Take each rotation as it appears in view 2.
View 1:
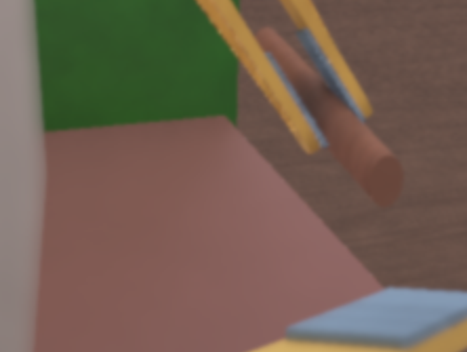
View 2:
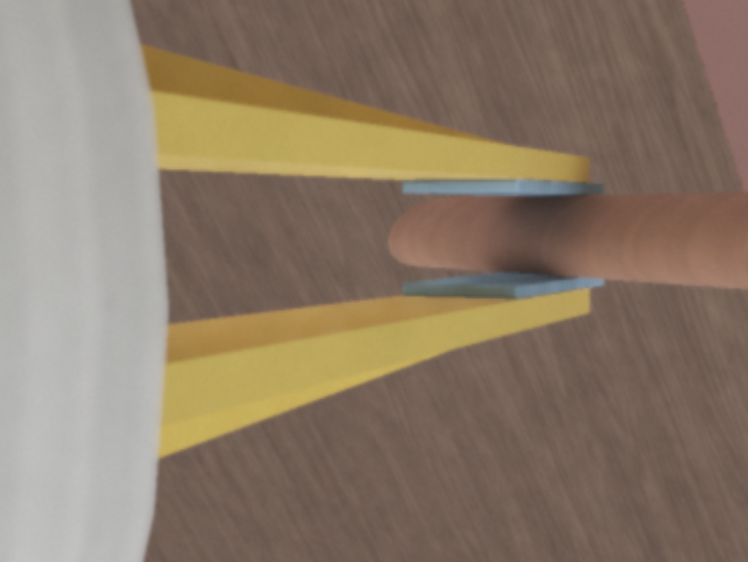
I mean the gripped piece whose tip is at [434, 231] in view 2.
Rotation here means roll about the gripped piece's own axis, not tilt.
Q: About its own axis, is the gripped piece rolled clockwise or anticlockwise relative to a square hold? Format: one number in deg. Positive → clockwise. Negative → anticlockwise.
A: -17.1

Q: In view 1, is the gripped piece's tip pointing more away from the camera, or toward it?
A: Toward

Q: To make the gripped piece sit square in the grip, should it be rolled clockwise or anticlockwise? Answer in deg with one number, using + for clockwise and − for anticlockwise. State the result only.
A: 17.1
